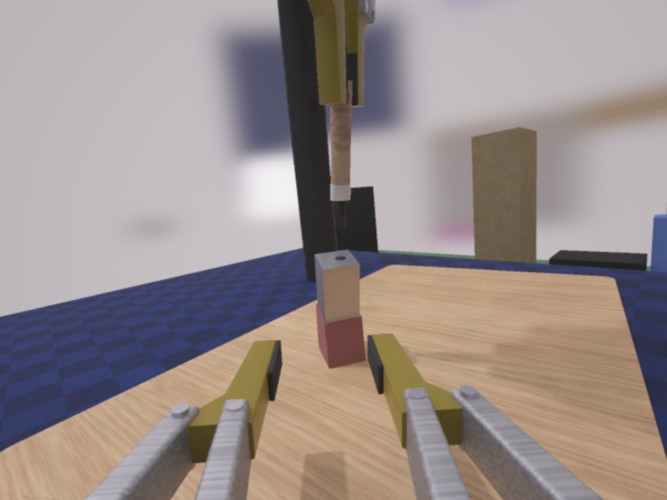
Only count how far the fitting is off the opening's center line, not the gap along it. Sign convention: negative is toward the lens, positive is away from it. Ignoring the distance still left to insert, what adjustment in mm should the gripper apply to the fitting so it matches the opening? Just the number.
-5.0
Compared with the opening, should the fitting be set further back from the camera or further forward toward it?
Further forward
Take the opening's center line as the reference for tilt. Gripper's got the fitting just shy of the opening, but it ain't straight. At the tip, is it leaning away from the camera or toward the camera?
Toward
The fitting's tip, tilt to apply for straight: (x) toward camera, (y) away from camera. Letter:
y
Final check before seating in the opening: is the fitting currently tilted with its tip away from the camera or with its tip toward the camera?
It is tilted with its tip 3° toward the camera.
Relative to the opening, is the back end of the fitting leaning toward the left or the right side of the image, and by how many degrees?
Toward the right side, 2 degrees
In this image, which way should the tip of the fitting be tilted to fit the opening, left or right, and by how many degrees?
Right, 2 degrees
